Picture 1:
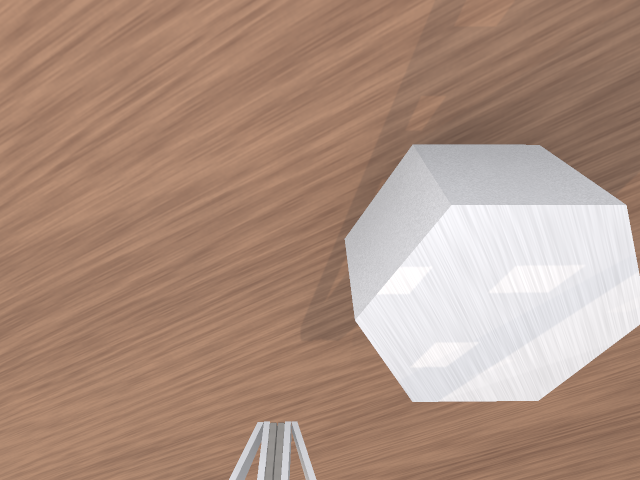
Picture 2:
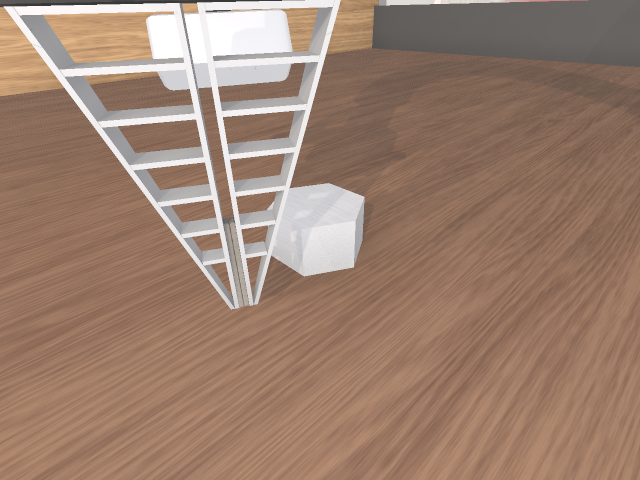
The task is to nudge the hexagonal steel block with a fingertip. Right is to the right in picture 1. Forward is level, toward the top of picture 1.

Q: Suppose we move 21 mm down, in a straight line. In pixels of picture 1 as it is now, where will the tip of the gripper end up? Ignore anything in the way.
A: [283, 362]

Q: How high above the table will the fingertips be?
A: -7 mm

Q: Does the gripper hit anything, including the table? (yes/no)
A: yes
